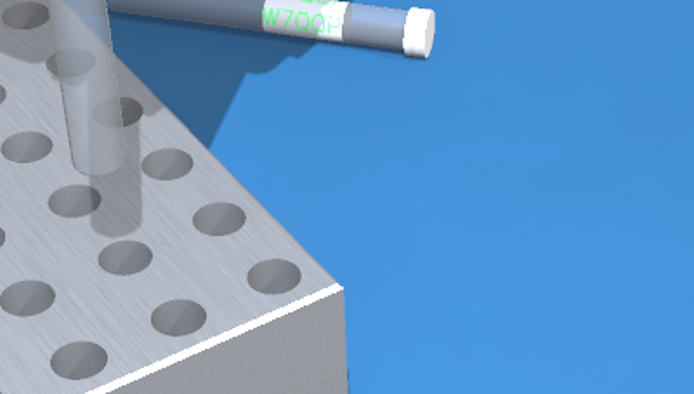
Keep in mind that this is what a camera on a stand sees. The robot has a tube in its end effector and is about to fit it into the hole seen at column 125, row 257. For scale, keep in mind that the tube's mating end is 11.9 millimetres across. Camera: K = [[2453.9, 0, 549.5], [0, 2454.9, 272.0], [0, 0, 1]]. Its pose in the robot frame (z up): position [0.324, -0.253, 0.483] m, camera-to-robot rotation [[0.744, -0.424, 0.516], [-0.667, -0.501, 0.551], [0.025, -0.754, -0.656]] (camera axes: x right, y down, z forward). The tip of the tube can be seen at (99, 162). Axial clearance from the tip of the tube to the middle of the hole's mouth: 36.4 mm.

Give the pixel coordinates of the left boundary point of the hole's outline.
(98, 260)

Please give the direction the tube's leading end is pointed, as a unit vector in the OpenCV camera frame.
[0.00, 0.77, 0.63]

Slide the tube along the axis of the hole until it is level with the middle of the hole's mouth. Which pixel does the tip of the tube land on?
(115, 287)

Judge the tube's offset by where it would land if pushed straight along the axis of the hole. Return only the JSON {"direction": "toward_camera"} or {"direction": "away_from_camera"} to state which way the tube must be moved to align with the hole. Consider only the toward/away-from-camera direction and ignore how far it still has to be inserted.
{"direction": "away_from_camera"}

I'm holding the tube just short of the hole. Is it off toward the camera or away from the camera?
It's off toward the camera.

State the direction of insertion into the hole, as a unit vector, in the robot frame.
[0.00, 0.00, -1.00]

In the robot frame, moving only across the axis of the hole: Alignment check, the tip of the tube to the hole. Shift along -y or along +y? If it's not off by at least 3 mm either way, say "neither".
+y

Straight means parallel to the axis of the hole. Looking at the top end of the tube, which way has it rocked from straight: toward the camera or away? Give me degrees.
Away from the camera, 2°

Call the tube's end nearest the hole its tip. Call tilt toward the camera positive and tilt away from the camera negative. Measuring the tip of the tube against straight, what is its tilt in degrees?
+2°

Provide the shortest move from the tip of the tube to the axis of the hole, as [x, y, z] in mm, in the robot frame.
[7.6, 7.1, 0.0]

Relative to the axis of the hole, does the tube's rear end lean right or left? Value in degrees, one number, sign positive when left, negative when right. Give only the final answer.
1

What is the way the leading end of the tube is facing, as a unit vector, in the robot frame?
[0.00, -0.04, -1.00]
